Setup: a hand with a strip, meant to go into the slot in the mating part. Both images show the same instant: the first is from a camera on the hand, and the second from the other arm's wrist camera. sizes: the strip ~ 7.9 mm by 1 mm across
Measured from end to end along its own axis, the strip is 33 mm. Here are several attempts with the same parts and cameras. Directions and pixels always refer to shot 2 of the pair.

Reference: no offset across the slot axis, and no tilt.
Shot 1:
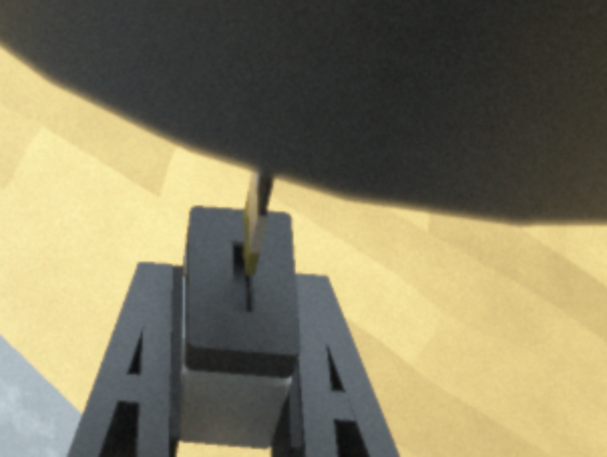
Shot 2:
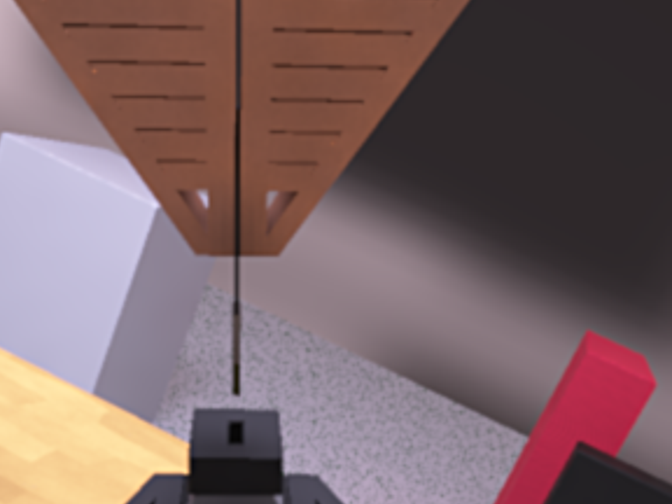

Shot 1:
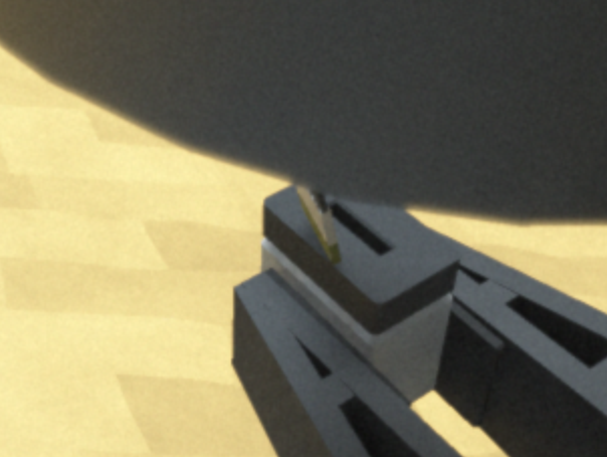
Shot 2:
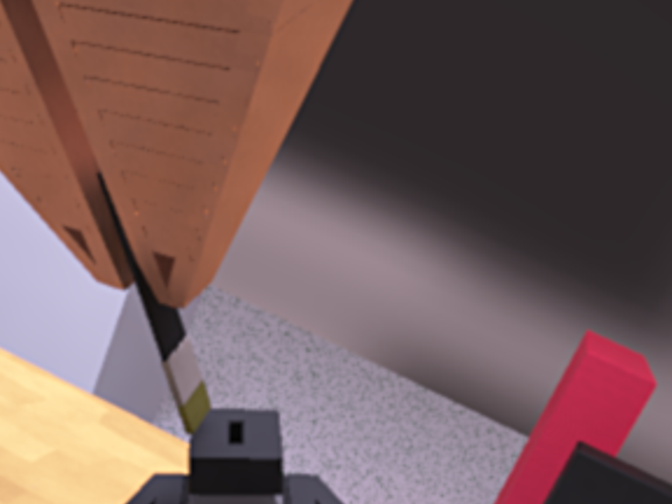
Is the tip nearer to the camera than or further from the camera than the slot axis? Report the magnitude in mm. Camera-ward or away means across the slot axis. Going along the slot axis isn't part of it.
further, 0.6 mm

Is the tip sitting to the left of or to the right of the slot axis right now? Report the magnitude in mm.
left, 4.7 mm

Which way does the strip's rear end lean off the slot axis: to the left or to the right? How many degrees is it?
left, 17 degrees

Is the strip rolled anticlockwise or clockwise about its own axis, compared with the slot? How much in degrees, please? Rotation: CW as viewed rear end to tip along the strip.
clockwise, 17 degrees

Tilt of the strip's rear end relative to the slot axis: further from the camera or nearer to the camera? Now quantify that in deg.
nearer, 3 degrees

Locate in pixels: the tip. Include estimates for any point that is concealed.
(199, 420)

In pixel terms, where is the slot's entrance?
(236, 431)

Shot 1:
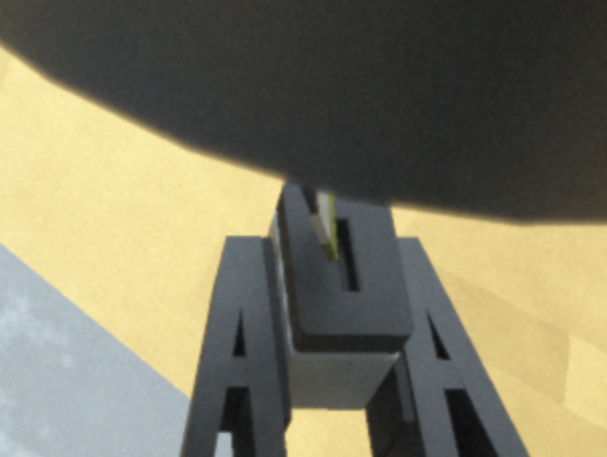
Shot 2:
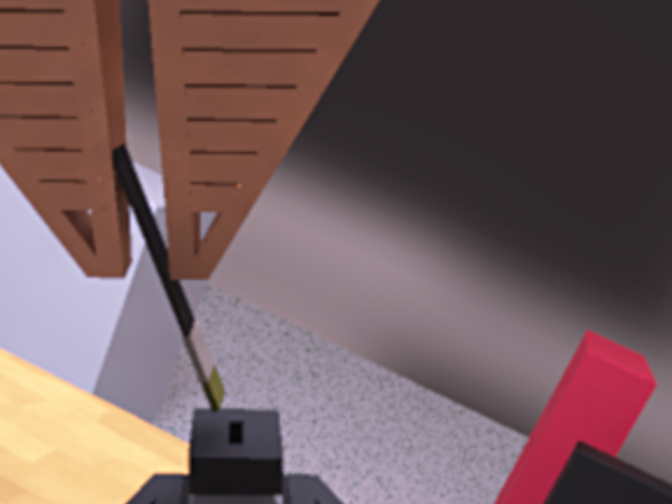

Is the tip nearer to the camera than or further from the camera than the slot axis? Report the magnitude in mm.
further, 1.1 mm

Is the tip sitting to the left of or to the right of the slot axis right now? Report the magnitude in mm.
left, 2.2 mm

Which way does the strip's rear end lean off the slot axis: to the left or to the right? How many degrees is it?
left, 21 degrees

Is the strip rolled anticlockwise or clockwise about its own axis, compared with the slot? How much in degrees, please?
clockwise, 5 degrees

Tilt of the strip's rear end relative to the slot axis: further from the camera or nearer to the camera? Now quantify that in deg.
further, 1 degree

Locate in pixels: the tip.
(219, 401)

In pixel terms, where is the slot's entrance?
(236, 431)

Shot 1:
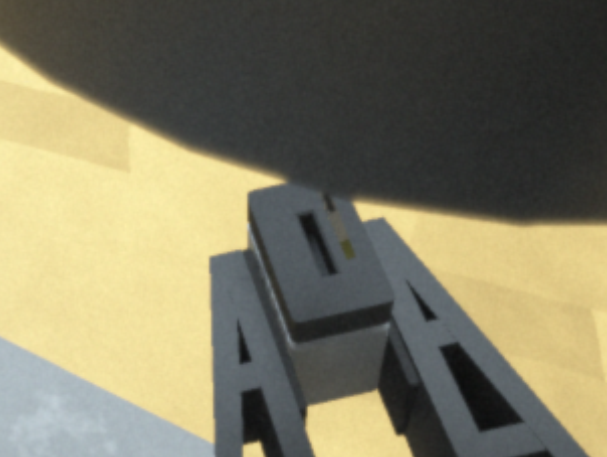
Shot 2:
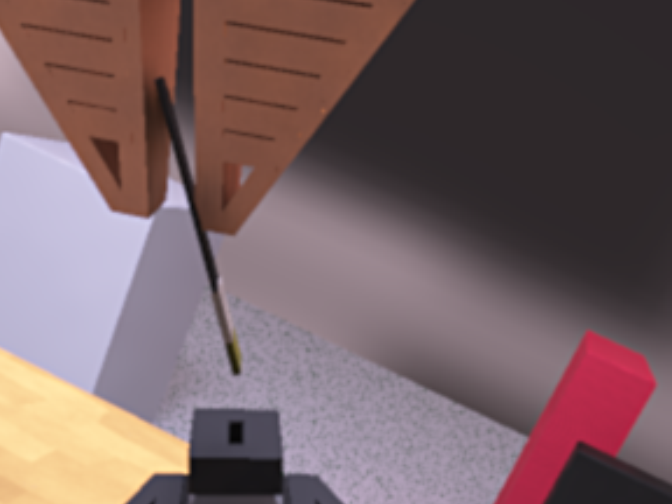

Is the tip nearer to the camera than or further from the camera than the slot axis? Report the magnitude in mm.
nearer, 4.9 mm

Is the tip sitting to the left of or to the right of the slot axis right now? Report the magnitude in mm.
right, 0.1 mm

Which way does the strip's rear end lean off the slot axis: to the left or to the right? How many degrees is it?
left, 15 degrees

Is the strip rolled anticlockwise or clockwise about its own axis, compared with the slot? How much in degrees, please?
0 degrees

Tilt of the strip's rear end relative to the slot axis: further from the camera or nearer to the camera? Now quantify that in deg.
nearer, 1 degree

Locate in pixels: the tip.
(237, 365)

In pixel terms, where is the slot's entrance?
(236, 431)
